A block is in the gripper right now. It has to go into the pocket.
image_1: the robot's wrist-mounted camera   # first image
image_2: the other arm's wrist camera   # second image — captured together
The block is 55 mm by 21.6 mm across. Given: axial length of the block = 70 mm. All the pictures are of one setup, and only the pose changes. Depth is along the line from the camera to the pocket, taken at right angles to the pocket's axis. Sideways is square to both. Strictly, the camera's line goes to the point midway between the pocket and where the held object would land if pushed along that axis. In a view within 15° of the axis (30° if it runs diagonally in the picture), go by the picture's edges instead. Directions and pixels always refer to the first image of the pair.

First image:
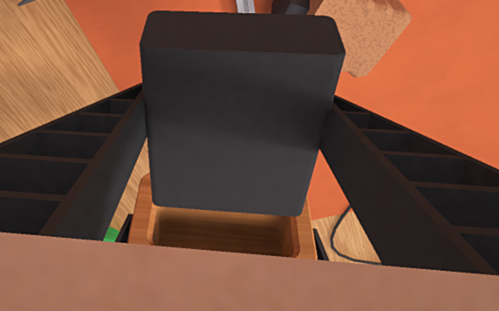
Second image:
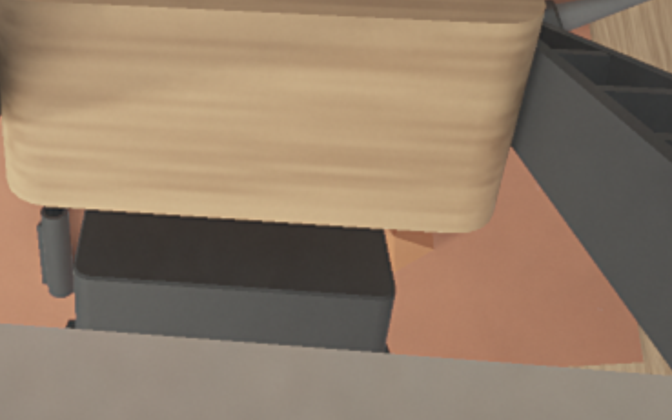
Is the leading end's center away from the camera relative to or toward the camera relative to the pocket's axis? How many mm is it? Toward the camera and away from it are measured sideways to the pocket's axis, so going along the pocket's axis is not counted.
0.8 mm away

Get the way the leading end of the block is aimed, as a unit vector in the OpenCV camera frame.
[0.03, 0.77, 0.64]

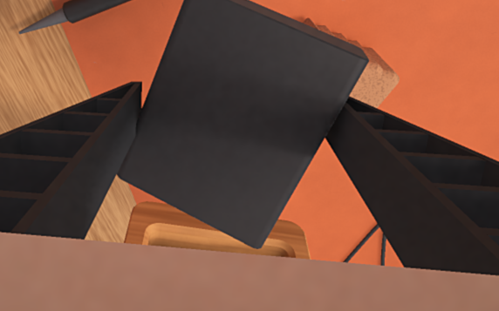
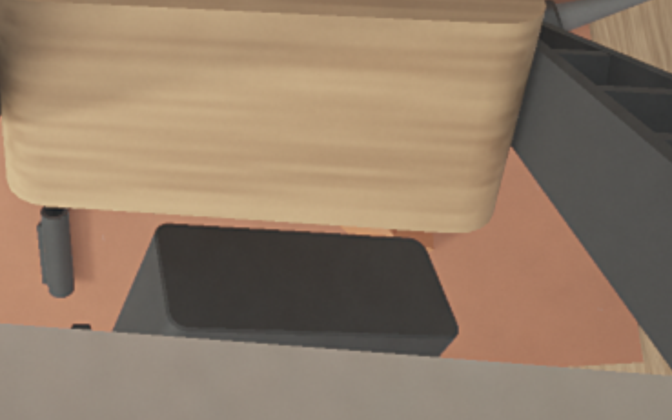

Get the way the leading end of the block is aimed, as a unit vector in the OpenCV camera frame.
[-0.35, 0.86, 0.36]

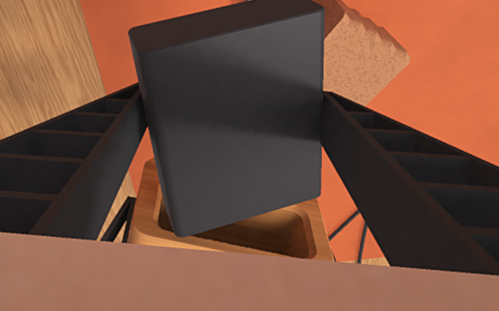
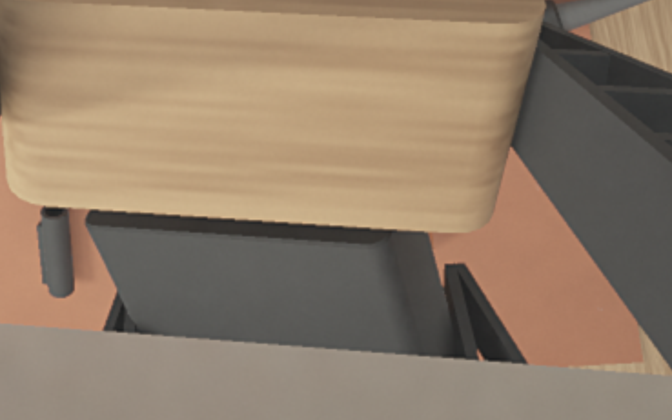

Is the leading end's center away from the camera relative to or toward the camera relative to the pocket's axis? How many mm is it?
0.1 mm away

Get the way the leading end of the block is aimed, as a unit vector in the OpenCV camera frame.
[0.15, 0.86, 0.49]

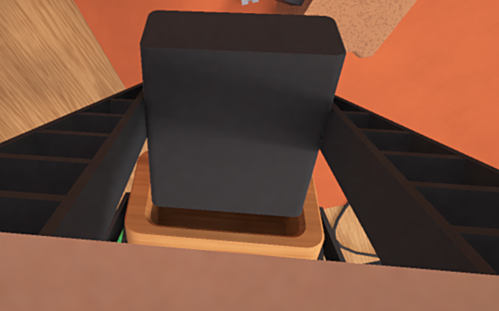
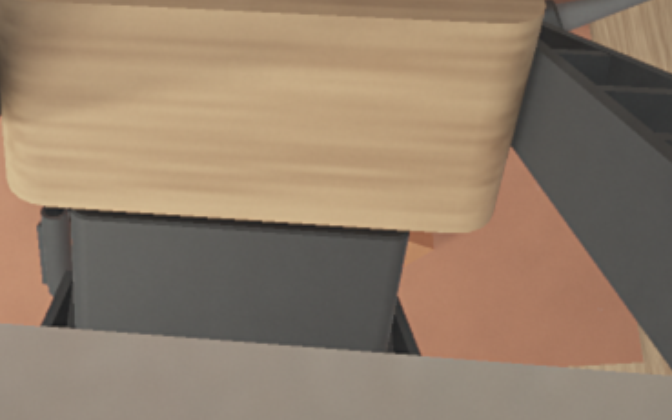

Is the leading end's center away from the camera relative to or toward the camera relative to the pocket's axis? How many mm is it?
0.0 mm

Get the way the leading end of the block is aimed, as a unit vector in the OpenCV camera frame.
[0.02, 0.77, 0.64]

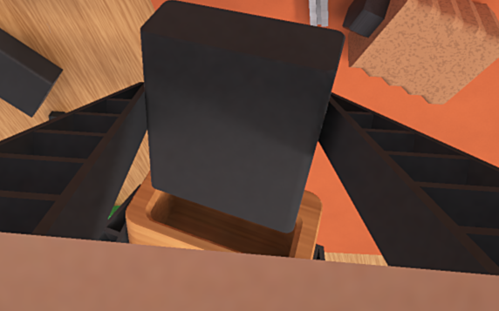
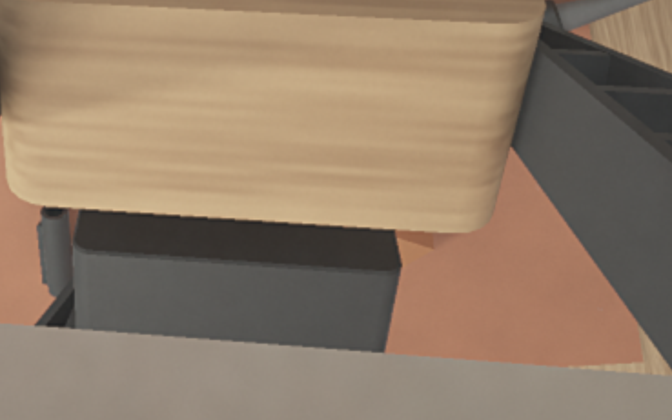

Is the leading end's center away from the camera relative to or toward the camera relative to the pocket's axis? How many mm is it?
0.6 mm away

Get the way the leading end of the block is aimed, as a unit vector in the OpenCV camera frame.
[0.02, 0.77, 0.64]

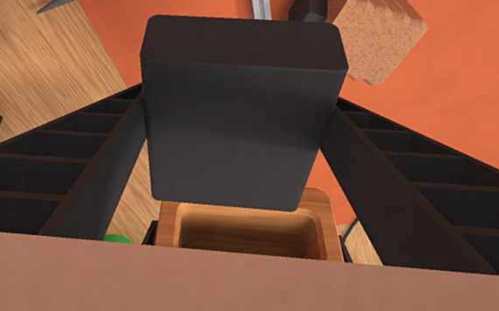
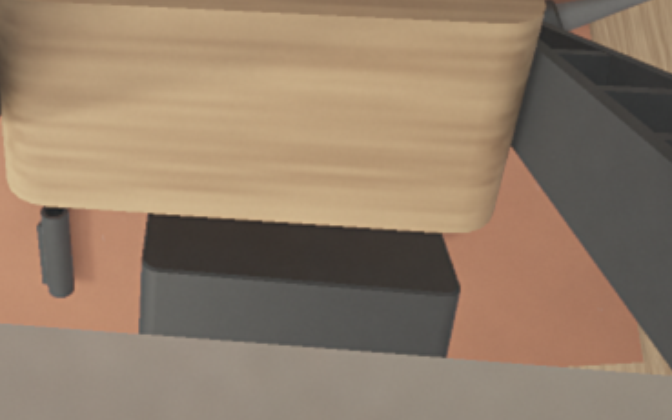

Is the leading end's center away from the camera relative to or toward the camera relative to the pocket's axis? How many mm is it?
2.9 mm away

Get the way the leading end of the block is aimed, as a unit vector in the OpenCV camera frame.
[0.02, 0.70, 0.72]
